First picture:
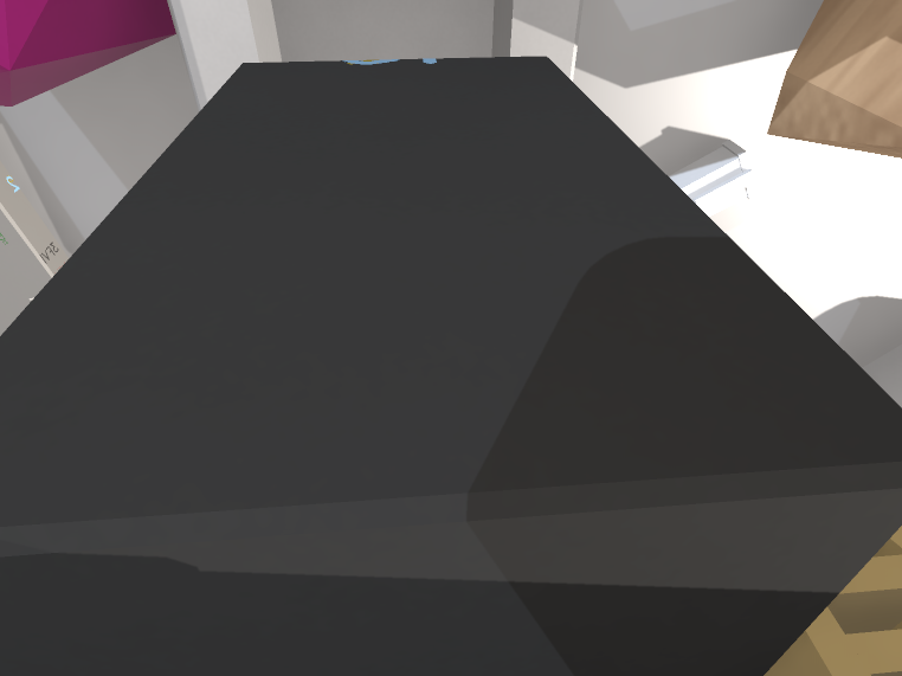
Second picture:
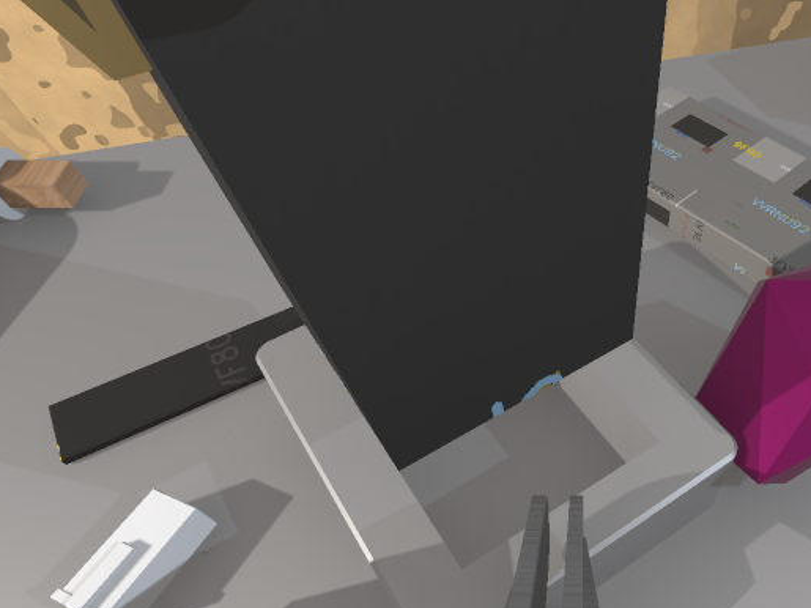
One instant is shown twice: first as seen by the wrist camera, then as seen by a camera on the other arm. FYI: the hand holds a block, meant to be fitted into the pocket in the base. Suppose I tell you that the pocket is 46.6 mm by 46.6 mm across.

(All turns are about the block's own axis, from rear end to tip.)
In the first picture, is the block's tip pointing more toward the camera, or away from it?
away

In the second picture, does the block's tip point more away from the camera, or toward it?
away
